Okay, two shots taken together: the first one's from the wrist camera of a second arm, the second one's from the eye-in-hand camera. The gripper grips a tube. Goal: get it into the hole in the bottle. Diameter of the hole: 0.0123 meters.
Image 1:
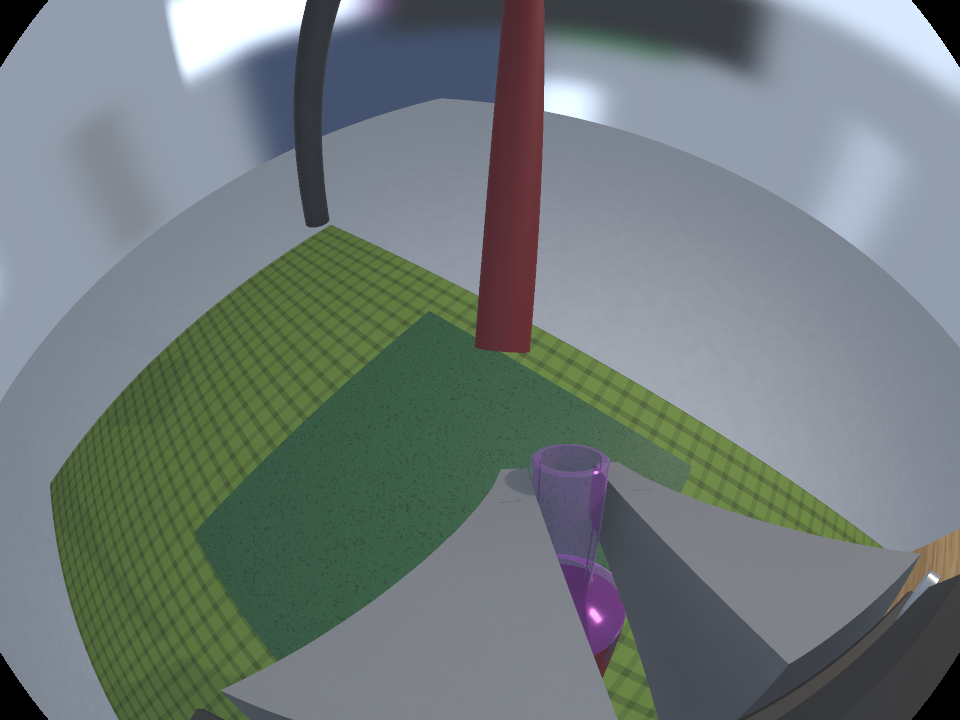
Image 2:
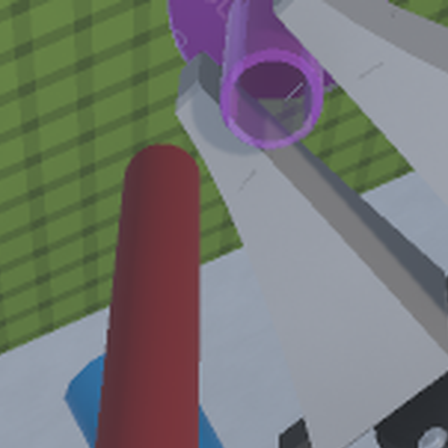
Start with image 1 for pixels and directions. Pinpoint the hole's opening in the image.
(570, 457)
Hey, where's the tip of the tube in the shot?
(502, 349)
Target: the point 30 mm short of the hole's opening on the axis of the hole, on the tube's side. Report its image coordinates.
(575, 297)
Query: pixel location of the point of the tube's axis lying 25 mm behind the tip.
(511, 225)
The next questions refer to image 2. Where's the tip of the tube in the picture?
(162, 181)
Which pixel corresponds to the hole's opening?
(270, 101)
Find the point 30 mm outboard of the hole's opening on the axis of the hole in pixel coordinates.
(265, 193)
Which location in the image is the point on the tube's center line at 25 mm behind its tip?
(158, 249)
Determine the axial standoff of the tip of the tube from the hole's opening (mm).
20.1
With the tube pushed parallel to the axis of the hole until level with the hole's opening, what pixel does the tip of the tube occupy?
(171, 122)
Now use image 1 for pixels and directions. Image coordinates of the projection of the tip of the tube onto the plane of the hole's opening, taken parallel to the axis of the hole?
(502, 444)
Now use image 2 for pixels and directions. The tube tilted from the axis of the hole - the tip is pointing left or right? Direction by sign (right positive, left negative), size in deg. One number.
-2.3
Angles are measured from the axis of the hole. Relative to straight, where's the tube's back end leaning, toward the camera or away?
It's leaning toward the camera.
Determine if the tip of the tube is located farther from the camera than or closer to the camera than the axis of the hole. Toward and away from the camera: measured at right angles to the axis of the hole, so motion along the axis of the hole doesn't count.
Farther
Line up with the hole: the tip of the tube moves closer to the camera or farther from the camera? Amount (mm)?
4.3 mm closer
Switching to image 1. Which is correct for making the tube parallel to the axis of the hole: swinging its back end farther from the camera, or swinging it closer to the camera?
Closer
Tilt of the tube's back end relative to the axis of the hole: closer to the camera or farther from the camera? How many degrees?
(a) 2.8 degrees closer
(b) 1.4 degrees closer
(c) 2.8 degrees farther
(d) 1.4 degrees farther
c
